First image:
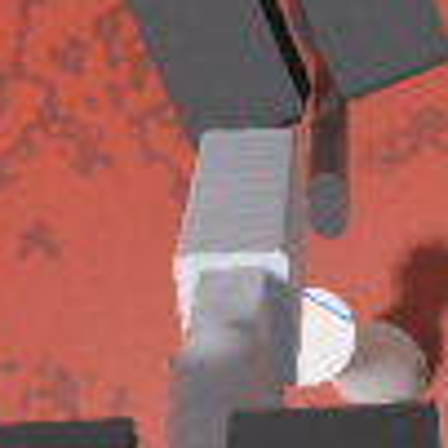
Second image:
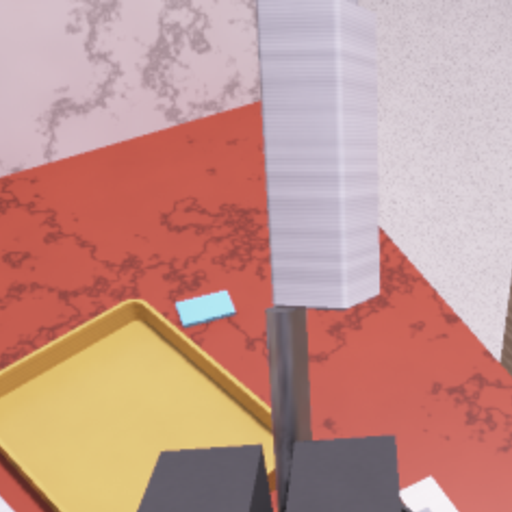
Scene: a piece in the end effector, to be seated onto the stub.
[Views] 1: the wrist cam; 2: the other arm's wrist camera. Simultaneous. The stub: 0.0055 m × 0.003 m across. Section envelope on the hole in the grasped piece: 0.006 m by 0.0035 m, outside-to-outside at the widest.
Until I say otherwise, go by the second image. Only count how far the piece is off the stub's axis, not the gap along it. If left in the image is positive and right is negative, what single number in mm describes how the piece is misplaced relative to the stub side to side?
-4.1 mm

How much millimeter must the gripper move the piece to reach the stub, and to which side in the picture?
4.1 mm to the left

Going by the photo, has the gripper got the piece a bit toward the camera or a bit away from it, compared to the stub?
A bit toward the camera, 4.0 mm.

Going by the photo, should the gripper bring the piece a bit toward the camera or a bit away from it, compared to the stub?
A bit away from the camera, 4.0 mm.
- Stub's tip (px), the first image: (327, 206)
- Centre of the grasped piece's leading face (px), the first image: (255, 189)
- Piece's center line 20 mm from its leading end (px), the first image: (241, 295)
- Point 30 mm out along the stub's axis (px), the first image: (320, 378)
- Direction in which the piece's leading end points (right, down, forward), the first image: [-0.07, -0.53, 0.85]
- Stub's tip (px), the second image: (285, 307)
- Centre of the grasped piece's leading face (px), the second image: (328, 301)
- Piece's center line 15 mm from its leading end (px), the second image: (322, 128)
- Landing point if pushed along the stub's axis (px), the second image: (328, 313)
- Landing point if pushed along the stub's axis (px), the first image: (256, 183)
